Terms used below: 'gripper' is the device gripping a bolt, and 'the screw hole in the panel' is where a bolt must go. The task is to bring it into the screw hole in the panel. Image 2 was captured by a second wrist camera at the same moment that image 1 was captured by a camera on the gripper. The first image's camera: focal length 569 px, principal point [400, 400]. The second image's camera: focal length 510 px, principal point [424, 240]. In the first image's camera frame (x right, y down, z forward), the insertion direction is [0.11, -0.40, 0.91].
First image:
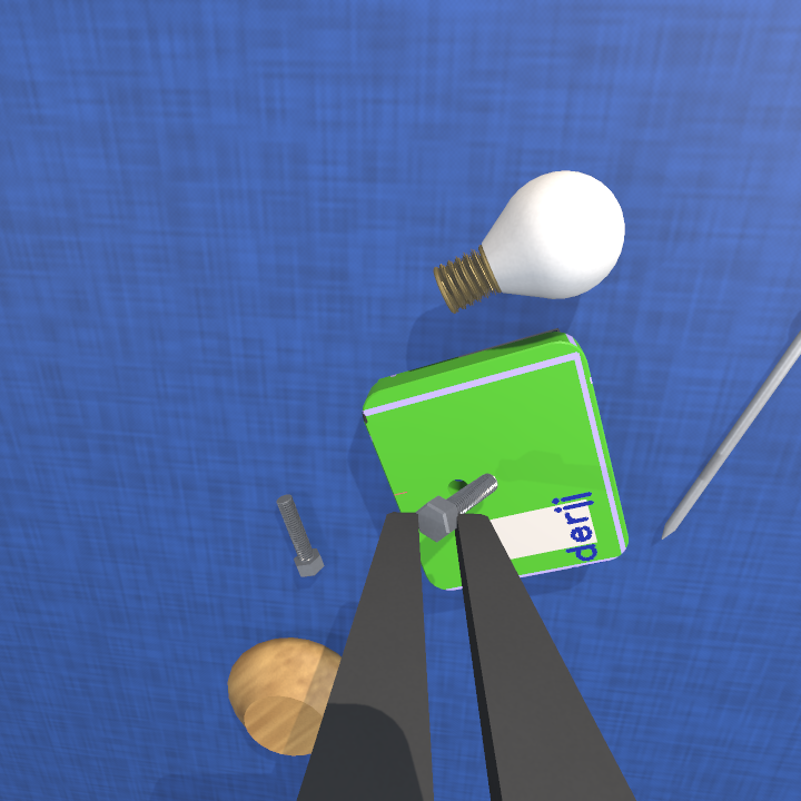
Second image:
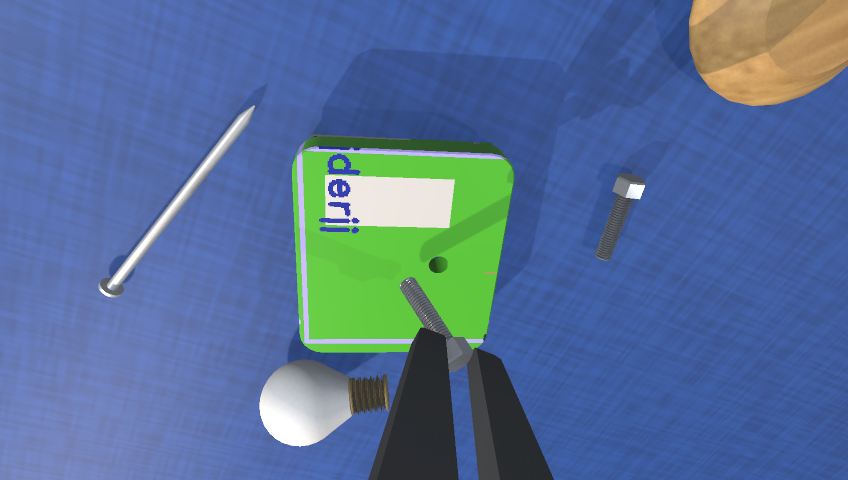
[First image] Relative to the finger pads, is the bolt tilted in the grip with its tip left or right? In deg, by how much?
36° right
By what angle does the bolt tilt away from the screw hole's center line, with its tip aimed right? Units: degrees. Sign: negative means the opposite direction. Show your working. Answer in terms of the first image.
Tip at [489, 482]
20 mm back along its center line: [447, 512]
If it were straight, that would be at [492, 531]
The difference has a component of 44.8 px left
At about 4.63 px/mm, that's 44.8 / 4.63 = 9.7 mm
Its rear end leans asin(9.7 / 20) = 29° that way, so its tip points right
=> 29
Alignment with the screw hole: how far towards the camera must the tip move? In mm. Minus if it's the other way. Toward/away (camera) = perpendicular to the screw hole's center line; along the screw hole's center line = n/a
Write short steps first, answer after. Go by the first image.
The first image: tip at [489, 482], screw hole at [458, 488]
The second image: tip at [407, 283], screw hole at [438, 264]
Let g be the gap along the axis, d the offset away from the first image's camera, and s the offset to the right in the first image
s ≈ 7.8 mm
In the first image it looks -1.8 mm out along the axis: 0.53 g + 0.84 d - 0.04 s = -1.8
In the second image it looks 2.9 mm out along the axis: 0.54 g - 0.71 d - 0.44 s = 2.9
Solving: g = 5.1 mm, d = -5.0 mm
=> -5.0
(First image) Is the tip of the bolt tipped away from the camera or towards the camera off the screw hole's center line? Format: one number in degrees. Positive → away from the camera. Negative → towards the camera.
10
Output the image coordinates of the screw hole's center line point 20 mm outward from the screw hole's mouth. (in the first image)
[456, 535]
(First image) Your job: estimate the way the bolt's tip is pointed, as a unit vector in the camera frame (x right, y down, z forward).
[0.58, -0.21, 0.78]
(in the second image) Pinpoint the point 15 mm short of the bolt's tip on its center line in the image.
[434, 326]
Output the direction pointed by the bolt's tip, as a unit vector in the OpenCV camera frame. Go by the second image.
[-0.48, -0.67, 0.56]
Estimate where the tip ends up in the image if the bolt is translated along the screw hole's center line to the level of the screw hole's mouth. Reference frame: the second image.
[405, 272]
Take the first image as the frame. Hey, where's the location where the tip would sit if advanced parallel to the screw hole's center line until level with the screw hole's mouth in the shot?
[488, 471]
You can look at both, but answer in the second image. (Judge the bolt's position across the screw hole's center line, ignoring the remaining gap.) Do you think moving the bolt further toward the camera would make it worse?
No
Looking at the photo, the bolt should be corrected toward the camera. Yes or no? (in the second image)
Yes
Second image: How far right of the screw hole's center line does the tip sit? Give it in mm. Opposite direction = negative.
-9.2
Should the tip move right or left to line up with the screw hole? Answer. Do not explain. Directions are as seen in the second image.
right
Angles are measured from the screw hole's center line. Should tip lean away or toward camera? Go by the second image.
away
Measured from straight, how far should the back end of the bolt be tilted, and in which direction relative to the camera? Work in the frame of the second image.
23°, toward the camera
